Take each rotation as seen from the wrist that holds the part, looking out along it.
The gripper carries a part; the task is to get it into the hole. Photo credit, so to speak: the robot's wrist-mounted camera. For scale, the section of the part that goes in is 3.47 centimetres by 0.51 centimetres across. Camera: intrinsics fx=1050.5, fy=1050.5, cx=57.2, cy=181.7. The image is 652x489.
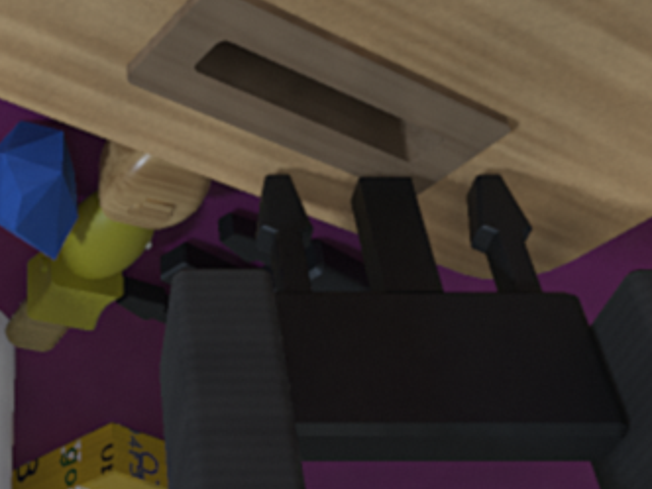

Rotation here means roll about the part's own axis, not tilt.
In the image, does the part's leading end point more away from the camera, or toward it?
Away
